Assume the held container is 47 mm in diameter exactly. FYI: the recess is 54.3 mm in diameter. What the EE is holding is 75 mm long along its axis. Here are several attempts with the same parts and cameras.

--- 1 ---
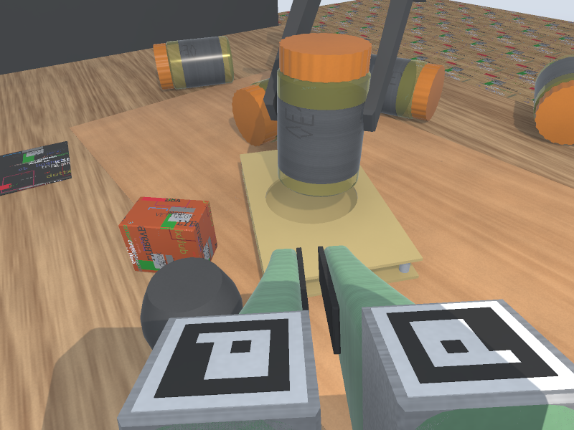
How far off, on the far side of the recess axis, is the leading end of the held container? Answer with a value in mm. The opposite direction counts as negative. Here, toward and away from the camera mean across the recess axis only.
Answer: 5.7

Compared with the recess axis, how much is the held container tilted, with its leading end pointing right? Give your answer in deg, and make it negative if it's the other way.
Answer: -2

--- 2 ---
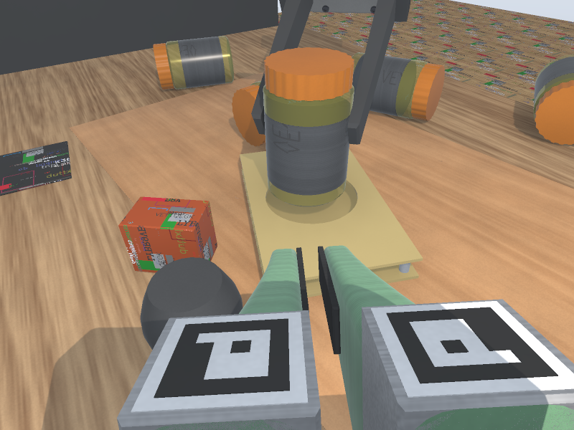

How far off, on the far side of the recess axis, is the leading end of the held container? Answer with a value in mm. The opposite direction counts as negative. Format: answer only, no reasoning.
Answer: 8.6

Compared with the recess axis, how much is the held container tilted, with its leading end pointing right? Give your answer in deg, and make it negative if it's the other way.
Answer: -1

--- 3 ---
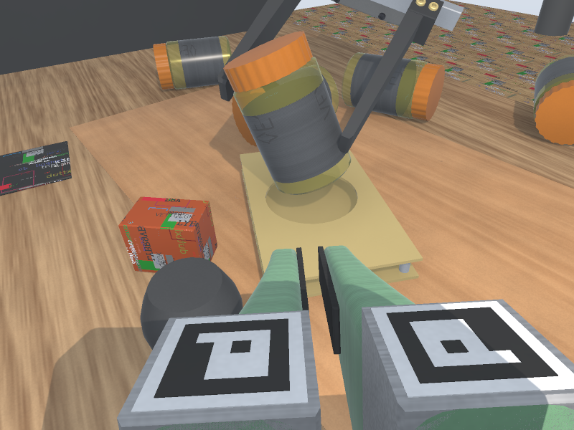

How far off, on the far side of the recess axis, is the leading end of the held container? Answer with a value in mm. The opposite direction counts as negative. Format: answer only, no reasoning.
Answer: 8.1

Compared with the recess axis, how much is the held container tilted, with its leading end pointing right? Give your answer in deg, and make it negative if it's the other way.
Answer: 20

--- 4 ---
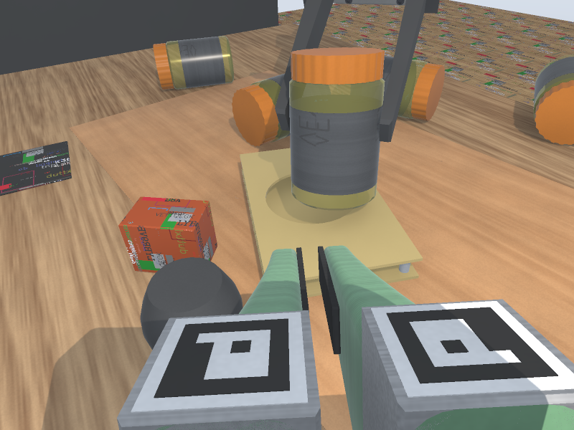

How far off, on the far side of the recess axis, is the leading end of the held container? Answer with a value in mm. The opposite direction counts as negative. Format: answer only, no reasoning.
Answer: -8.7

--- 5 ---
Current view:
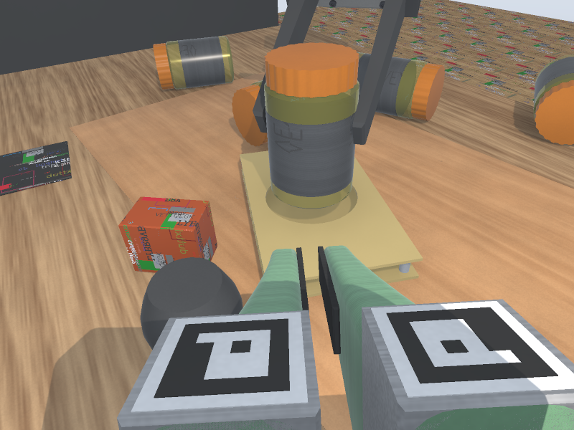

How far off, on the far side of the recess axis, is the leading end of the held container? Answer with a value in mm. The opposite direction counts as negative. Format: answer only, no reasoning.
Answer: 0.0

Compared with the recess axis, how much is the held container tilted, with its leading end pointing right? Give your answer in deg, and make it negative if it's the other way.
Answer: 0

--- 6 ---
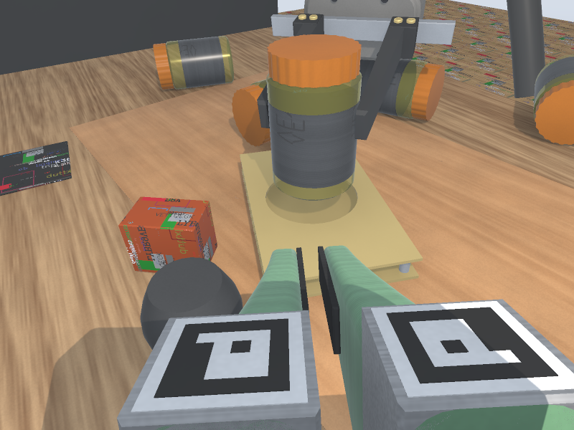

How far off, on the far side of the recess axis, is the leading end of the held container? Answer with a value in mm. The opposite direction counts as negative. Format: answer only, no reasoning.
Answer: 3.4

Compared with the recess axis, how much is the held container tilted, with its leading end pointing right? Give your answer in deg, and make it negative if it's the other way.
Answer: 0

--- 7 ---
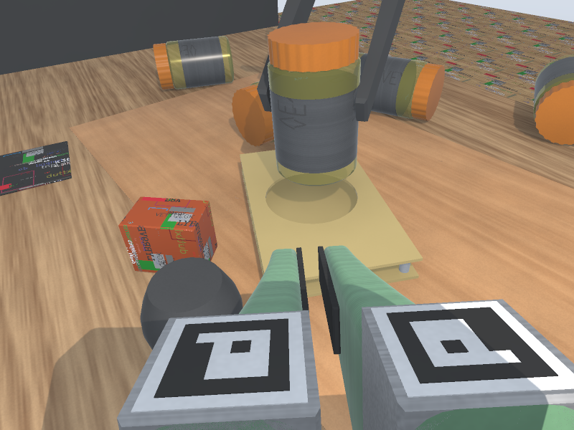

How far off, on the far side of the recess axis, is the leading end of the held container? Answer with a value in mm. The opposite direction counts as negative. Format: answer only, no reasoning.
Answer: 10.9

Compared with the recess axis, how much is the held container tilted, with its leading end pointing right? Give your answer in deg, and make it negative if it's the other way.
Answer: 2

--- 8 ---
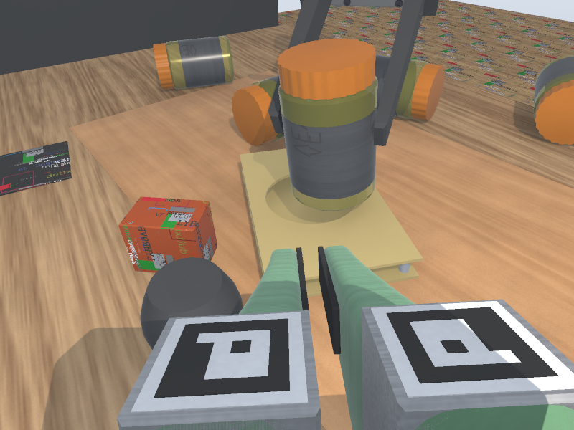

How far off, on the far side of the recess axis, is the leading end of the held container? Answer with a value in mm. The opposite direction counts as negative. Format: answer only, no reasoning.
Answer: -3.8

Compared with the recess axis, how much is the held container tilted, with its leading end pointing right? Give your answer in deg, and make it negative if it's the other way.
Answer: 4
